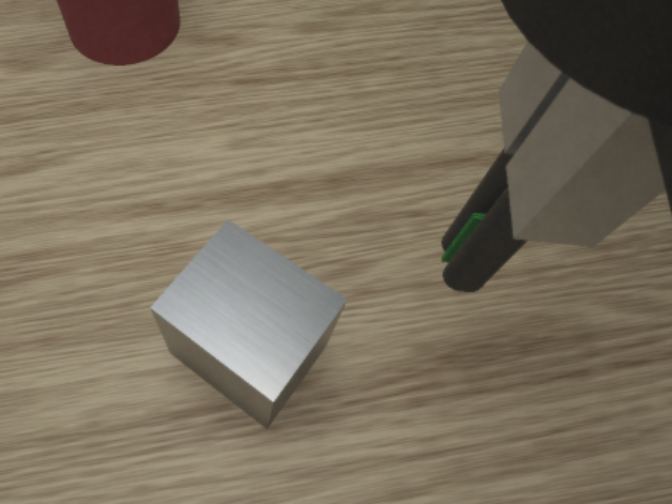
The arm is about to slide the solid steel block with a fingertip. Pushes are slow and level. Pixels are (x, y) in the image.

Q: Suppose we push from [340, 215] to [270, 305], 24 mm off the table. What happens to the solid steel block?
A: It slides along with almost no turn.
